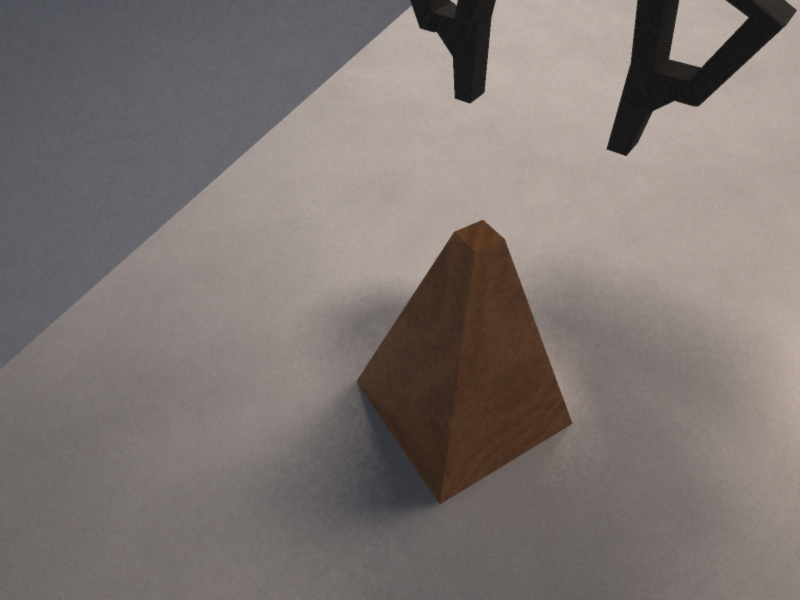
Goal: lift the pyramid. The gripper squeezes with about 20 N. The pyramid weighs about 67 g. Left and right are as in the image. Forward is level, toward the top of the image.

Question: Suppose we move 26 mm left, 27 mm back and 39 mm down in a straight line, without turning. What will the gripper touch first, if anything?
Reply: Nothing
